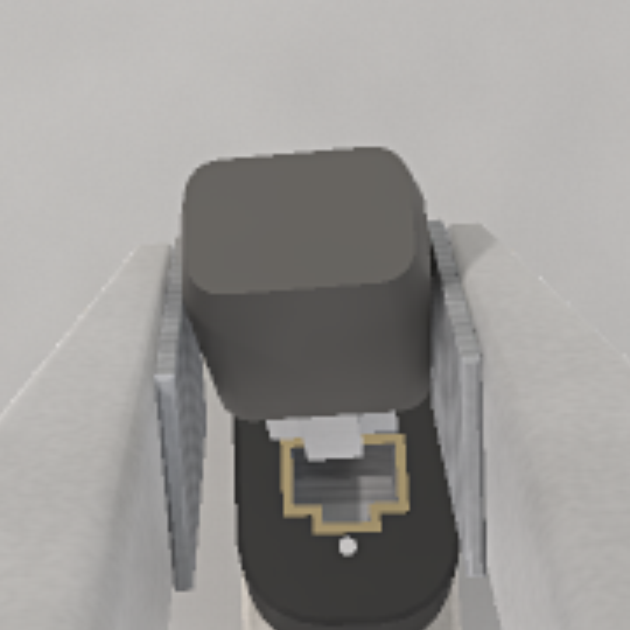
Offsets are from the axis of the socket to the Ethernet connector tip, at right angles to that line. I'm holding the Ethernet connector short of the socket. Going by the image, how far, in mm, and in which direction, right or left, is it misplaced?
1.1 mm, left

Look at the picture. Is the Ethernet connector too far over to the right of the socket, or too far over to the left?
left

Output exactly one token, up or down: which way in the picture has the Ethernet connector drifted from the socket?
down

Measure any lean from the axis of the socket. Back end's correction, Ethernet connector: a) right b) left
a

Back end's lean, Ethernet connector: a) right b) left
b

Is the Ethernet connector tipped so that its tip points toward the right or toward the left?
Its tip points toward the right.
